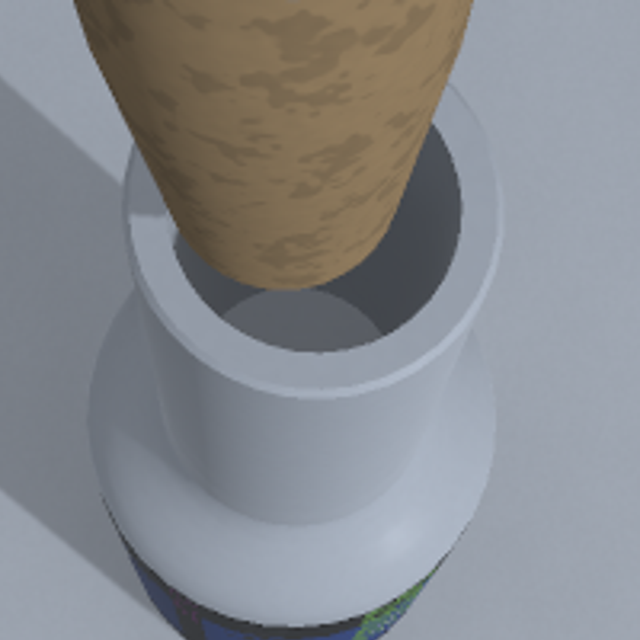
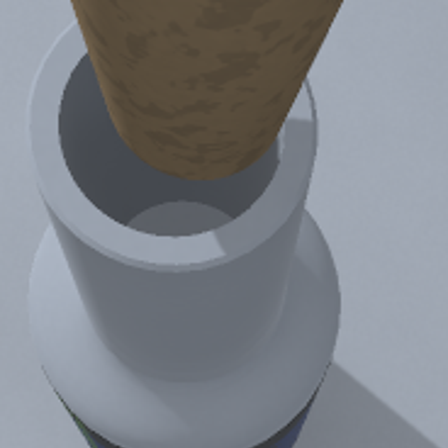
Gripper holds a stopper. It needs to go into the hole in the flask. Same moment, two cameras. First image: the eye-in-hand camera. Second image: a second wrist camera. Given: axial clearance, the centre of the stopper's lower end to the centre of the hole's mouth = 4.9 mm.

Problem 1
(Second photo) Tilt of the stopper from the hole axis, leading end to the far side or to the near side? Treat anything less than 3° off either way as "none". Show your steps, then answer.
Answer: If it were straight, the stopper would be seen about 25° from end-on
It's seen about 25° from end-on
Its top leans 25 - 25 = 0°
Answer: none
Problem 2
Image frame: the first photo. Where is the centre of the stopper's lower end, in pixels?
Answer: [282, 173]
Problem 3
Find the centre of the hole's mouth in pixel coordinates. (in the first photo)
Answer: [314, 206]
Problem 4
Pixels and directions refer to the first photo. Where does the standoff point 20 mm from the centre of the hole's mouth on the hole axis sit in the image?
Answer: [334, 15]
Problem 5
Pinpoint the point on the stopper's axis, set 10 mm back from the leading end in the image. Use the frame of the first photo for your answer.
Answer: [278, 77]
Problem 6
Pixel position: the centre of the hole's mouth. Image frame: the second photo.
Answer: [172, 125]
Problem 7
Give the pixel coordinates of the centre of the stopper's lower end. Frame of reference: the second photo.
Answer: [197, 91]
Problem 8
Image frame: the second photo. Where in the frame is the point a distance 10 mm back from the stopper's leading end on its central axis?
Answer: [202, 14]
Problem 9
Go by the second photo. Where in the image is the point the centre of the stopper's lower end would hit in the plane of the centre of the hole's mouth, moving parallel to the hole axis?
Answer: [198, 123]
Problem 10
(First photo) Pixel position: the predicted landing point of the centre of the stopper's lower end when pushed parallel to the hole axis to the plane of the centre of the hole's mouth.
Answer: [280, 210]
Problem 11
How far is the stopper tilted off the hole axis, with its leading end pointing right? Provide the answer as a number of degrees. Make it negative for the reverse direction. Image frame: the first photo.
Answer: 2
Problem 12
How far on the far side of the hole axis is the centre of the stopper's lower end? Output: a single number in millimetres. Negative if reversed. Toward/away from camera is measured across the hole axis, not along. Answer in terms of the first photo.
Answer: -0.4
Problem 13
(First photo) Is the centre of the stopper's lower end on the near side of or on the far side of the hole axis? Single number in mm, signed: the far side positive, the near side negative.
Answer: -0.4
